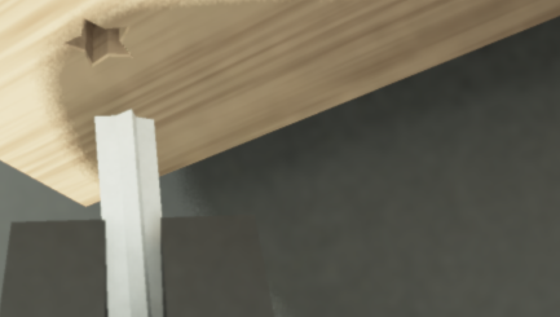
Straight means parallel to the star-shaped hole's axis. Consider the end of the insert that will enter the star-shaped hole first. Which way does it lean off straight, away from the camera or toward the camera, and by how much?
Toward the camera, 12°
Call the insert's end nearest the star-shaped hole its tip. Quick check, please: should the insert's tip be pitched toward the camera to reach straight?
No
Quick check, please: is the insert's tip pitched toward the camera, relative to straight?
Yes
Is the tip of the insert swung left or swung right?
It's swung left.
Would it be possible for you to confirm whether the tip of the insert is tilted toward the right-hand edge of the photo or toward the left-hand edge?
It is tilted toward the left-hand edge.
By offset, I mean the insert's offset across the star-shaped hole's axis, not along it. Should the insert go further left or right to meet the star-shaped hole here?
left
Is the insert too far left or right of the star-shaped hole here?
right
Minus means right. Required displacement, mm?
3.4 mm
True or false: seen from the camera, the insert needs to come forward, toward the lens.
True
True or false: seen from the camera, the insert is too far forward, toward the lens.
False
